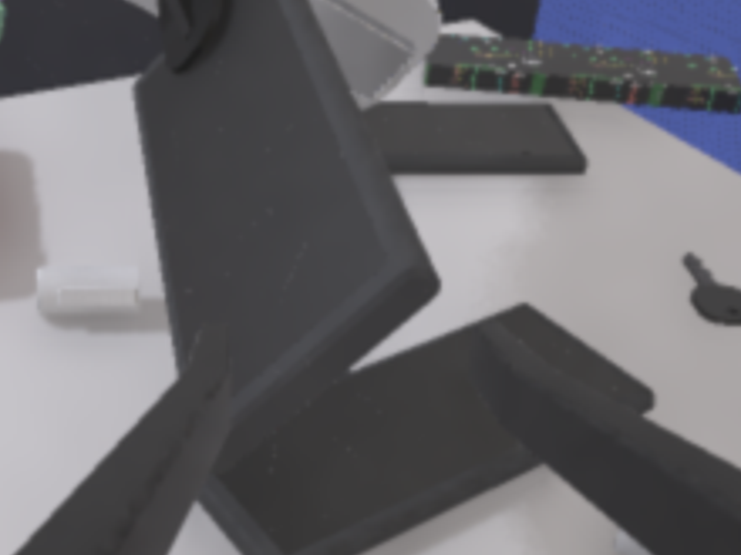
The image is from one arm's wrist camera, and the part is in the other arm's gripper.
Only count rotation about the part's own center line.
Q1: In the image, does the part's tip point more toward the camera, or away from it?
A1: Toward
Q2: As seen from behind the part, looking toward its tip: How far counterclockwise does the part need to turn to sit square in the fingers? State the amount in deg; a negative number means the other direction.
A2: -9
